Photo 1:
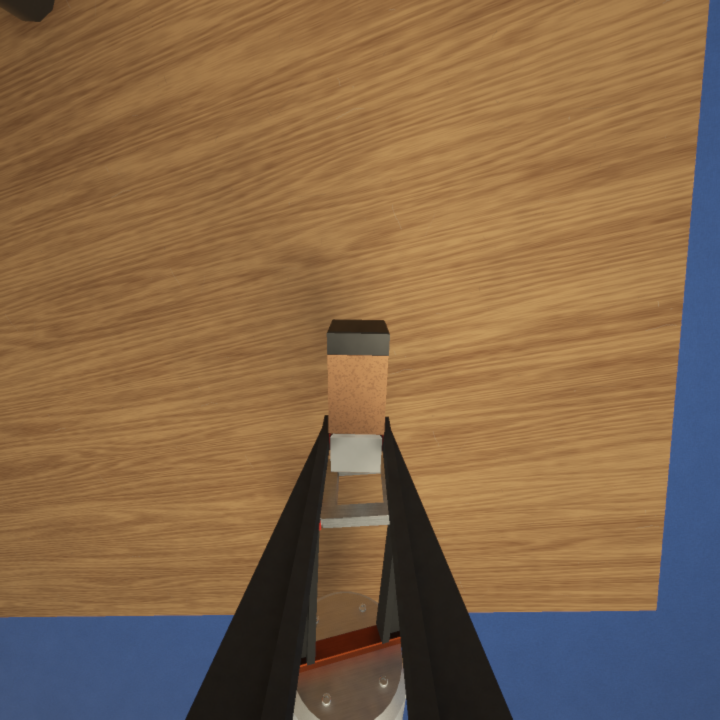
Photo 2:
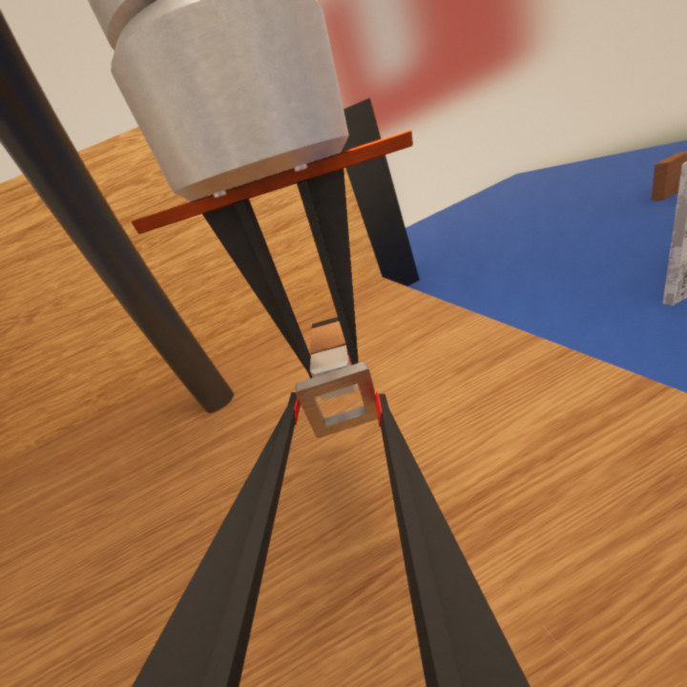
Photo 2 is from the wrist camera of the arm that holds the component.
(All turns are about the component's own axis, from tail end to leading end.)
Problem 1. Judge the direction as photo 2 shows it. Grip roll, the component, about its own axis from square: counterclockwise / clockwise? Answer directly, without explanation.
Counterclockwise
